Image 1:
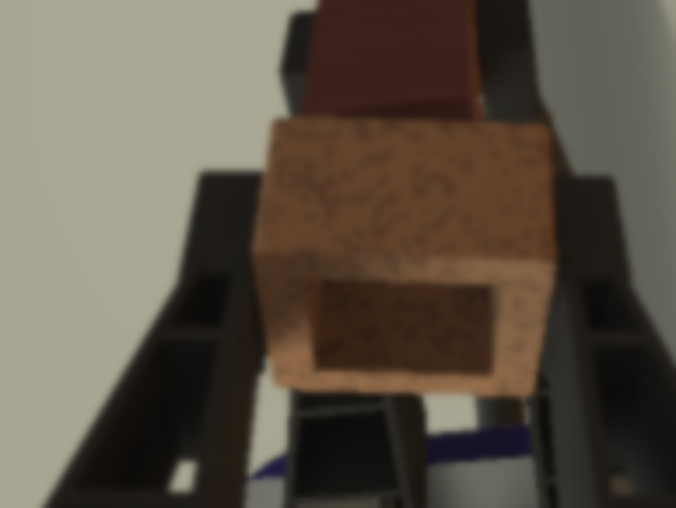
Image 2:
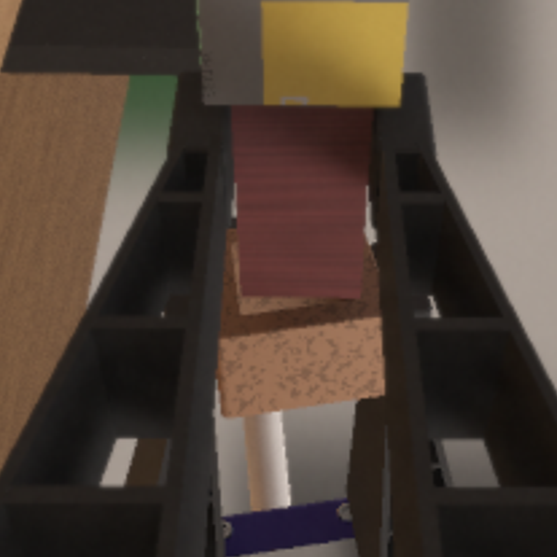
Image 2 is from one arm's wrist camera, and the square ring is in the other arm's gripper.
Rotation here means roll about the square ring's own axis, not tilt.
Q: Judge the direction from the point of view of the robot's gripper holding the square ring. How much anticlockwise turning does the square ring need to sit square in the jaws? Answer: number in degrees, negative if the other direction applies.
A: -0.2

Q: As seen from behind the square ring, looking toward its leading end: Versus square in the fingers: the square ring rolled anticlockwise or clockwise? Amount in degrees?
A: 0.2 degrees anticlockwise
